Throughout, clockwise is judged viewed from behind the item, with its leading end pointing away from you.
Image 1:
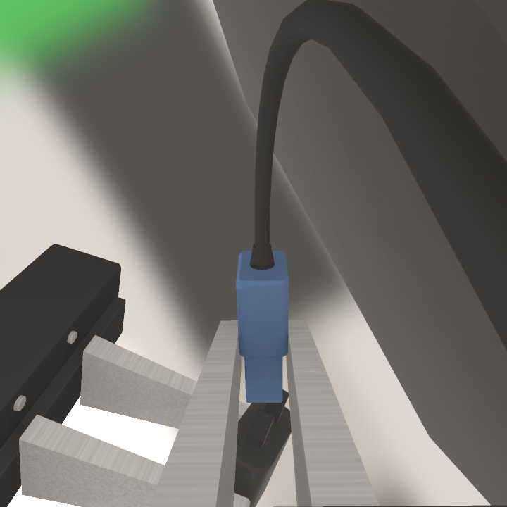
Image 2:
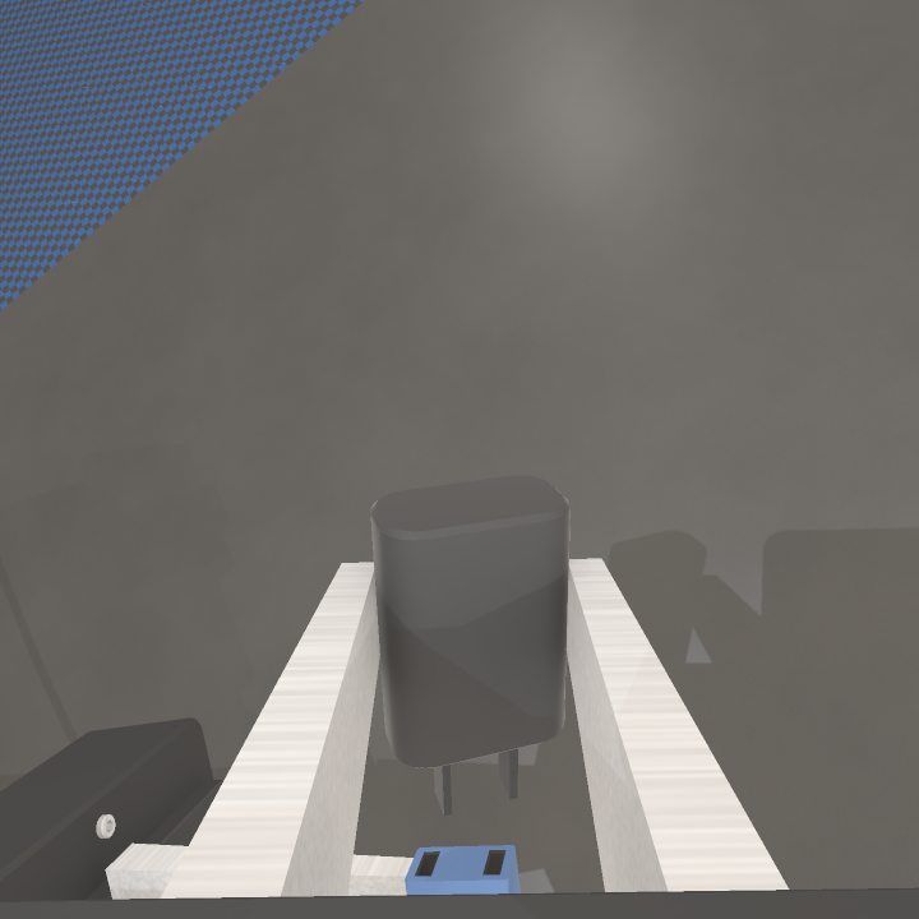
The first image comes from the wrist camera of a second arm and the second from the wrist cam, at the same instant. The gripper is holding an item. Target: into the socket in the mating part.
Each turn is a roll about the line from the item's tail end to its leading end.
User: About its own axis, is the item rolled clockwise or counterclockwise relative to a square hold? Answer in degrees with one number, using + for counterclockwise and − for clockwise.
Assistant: 18
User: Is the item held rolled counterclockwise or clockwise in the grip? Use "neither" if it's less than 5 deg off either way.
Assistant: Counterclockwise
